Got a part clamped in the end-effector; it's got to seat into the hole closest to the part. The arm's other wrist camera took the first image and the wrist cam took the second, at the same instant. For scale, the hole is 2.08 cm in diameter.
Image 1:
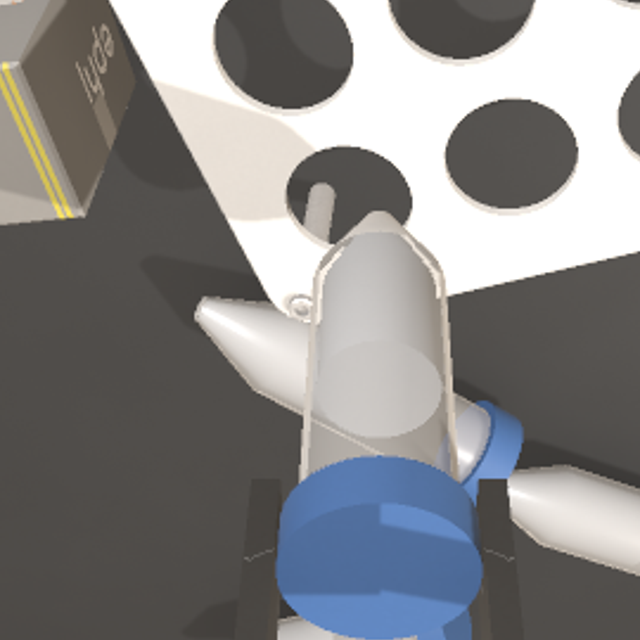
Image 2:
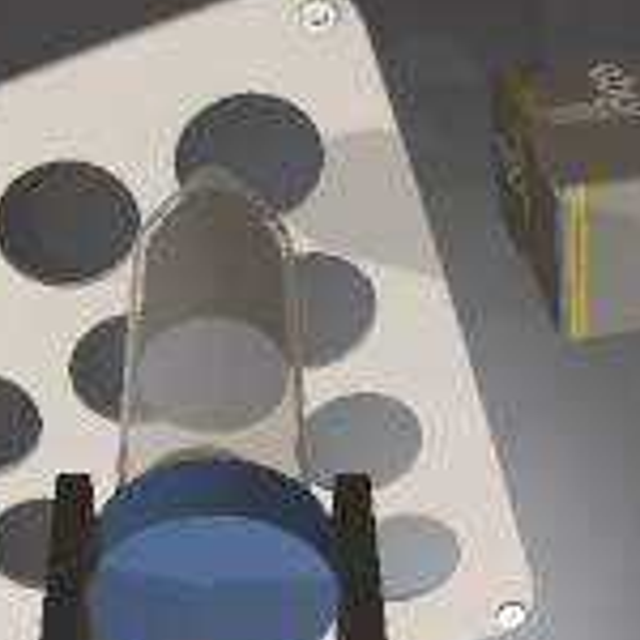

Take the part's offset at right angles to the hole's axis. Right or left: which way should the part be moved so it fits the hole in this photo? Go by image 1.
left

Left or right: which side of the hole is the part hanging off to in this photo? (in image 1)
right

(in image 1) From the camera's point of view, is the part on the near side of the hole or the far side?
The near side.

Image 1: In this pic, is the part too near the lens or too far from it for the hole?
Too near

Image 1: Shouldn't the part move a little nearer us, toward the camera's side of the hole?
No

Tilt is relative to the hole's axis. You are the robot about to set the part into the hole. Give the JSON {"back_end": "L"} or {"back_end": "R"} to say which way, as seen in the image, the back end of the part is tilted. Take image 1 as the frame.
{"back_end": "R"}

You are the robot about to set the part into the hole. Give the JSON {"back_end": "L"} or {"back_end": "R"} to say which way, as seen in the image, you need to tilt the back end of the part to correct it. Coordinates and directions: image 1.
{"back_end": "L"}

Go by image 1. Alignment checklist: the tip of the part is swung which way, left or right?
left

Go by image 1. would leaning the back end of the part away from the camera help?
yes

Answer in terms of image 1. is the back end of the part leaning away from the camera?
no

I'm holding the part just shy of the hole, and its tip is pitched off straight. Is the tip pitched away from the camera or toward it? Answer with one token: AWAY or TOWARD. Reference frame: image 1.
AWAY
